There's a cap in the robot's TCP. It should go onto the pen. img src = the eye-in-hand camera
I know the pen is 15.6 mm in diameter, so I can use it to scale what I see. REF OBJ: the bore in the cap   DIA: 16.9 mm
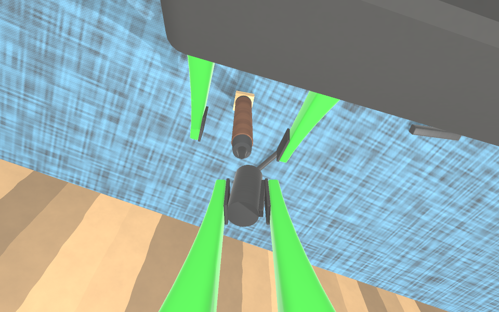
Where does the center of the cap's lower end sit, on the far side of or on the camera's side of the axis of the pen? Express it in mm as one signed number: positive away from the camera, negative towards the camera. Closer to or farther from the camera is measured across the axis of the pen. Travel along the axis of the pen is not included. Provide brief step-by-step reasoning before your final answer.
Leading end at (248, 176), pen at (241, 156)
Gap along the axis ≈ 12.3 mm
Pushed straight on, it lands at (248, 166)
Its miss has a component of 10.1 px away from the camera
Scale that way ≈ 1.17 px/mm
Offset = 10.1 / 1.17 = 8.6 mm
So: 8.6

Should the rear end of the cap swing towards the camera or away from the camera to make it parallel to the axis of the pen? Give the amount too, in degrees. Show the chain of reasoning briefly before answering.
If it were straight, the cap would be seen about 35° from end-on
It's seen about 35° from end-on
Its rear end leans 35 - 35 = 0°
So: 0 degrees

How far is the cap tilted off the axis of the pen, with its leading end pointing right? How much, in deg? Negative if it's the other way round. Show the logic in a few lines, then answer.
Leading end at (248, 176)
30 mm back along its center line: (244, 204)
If it were straight, that would be at (249, 204)
The difference has a component of 5.1 px left
At about 1.66 px/mm, that's 5.1 / 1.66 = 3.1 mm
Its rear end leans asin(3.1 / 30) = 6° that way, so its leading end points right
So: 6

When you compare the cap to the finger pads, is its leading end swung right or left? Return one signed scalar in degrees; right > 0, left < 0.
6
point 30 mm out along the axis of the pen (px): (240, 181)
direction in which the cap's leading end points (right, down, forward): [0.10, -0.50, 0.86]
